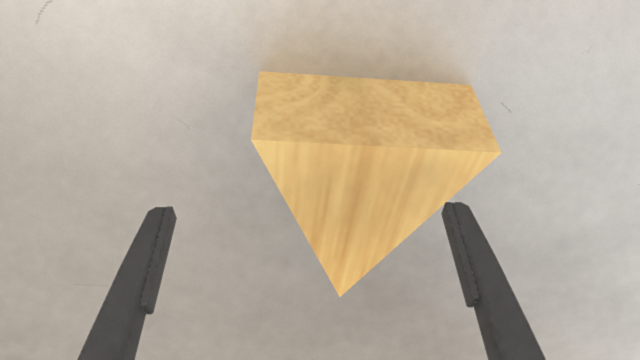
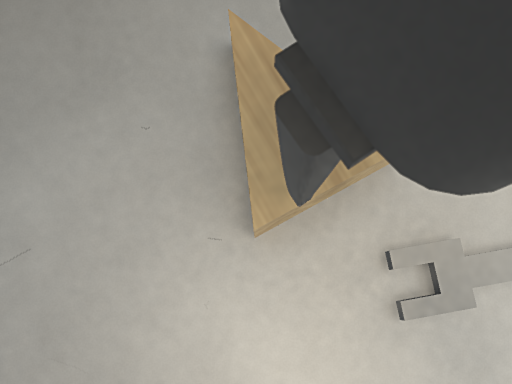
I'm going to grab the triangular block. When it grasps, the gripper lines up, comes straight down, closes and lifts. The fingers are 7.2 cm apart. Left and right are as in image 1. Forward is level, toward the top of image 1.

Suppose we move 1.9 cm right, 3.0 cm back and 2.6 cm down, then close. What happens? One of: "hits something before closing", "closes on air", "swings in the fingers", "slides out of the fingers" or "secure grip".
secure grip

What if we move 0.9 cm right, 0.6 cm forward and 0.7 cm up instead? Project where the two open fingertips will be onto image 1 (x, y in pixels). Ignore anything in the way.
[201, 220] and [490, 215]
